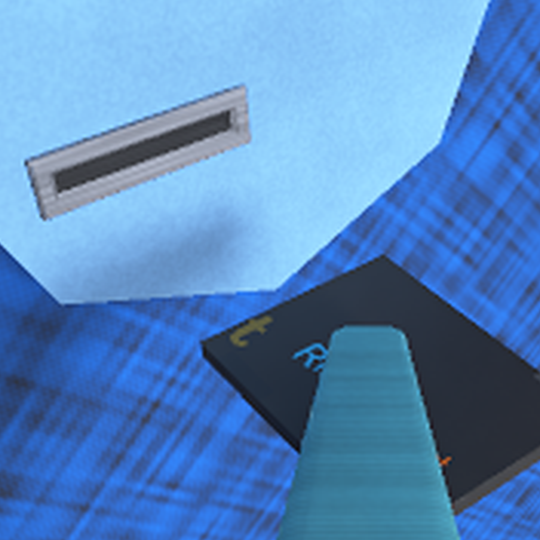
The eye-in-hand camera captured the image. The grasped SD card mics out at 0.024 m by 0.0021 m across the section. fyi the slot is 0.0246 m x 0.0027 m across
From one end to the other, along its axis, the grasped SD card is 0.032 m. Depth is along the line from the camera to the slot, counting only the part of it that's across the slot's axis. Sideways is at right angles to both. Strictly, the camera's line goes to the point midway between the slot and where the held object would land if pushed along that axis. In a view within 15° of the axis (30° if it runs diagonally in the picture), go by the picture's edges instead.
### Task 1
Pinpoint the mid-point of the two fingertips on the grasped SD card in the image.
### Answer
(368, 363)

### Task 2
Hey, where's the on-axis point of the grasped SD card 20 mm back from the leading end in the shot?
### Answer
(415, 405)

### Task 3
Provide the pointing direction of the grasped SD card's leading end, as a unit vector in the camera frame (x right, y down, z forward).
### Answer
[-0.62, -0.56, 0.55]

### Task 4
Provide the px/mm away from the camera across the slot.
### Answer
6.8

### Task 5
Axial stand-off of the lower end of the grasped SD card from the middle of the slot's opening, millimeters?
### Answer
32 mm

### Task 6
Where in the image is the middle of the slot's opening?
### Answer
(149, 152)

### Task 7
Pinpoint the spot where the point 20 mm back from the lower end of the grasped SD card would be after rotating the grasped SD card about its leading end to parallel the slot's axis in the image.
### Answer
(415, 405)

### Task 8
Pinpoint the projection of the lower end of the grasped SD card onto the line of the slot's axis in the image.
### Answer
(297, 275)

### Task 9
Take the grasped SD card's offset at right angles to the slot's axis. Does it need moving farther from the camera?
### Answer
No.

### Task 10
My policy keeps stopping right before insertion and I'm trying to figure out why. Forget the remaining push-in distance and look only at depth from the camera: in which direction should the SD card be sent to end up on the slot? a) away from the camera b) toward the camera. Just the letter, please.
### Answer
b

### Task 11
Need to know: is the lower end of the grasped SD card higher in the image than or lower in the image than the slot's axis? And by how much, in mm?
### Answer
2 mm lower

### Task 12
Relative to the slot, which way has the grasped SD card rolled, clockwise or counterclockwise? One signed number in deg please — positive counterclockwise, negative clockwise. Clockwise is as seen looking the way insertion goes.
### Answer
0

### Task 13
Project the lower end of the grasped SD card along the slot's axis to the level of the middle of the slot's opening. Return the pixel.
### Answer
(150, 178)

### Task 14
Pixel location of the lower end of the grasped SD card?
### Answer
(295, 302)

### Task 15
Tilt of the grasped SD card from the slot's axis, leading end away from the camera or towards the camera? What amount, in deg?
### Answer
0 degrees
